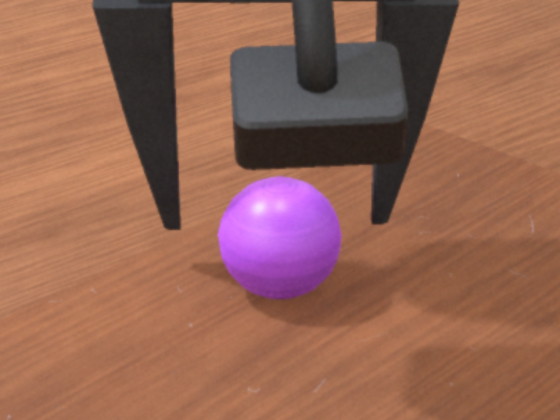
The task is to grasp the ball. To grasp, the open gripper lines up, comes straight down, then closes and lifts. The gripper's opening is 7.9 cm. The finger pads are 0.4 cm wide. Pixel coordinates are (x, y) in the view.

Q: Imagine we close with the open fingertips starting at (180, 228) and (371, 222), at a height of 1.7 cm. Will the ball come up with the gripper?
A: No
